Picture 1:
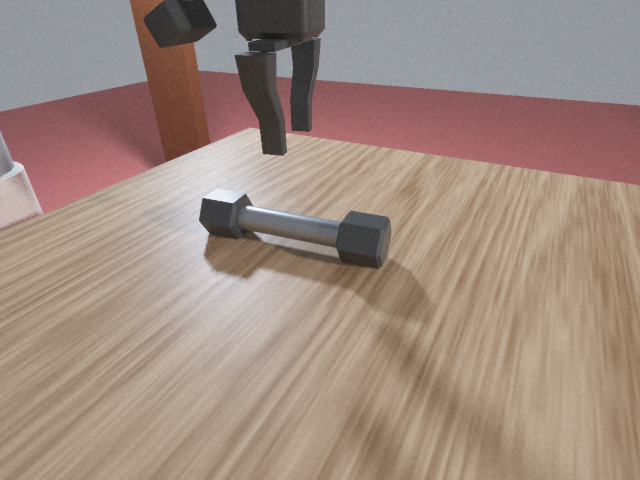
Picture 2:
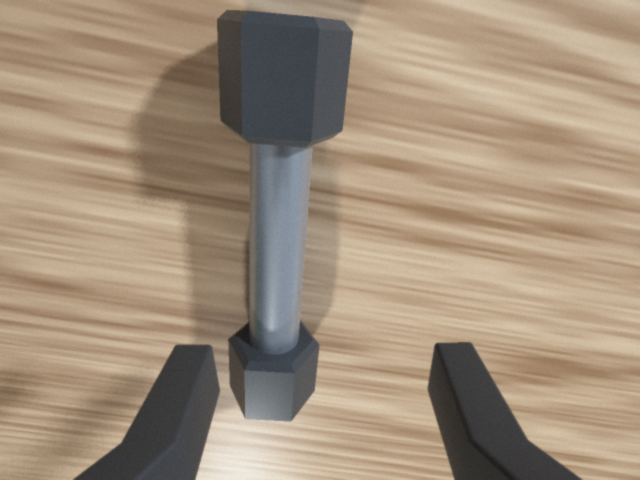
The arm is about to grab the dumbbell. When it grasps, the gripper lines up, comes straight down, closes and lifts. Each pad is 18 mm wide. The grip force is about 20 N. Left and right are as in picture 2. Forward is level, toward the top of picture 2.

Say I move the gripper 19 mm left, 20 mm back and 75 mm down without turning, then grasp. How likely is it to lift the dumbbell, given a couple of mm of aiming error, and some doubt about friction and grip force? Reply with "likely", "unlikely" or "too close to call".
too close to call

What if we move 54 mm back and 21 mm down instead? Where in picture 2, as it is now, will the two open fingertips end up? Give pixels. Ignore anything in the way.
(246, 430) and (398, 429)

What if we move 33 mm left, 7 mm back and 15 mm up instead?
(71, 437) and (306, 435)
